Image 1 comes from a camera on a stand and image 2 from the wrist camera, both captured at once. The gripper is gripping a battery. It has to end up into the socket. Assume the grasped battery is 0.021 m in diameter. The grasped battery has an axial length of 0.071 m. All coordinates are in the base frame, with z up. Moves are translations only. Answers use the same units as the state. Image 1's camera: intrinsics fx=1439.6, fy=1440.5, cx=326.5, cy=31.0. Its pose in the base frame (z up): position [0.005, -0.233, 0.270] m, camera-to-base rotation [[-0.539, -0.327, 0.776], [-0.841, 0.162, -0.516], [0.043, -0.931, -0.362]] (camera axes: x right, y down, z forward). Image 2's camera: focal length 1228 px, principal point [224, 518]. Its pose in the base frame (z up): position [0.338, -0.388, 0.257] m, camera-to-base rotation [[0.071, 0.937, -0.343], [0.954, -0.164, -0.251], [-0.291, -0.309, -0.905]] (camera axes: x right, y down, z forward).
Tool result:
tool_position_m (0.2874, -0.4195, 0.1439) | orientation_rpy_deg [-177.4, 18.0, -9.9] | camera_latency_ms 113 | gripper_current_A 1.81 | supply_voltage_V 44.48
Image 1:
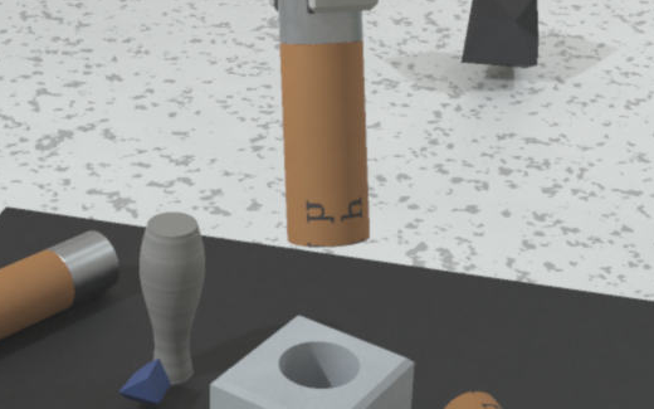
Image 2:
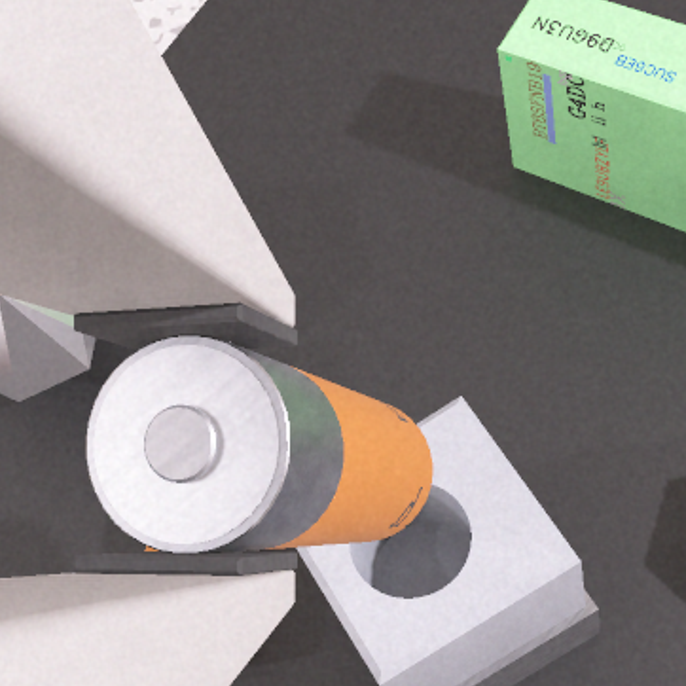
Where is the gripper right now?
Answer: (0.2874, -0.4195, 0.1439)
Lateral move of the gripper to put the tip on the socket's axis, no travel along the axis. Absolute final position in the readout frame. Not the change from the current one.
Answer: (0.2869, -0.4182, 0.1439)
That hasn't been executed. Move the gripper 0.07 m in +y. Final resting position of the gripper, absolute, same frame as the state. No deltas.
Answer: (0.2874, -0.3495, 0.1439)
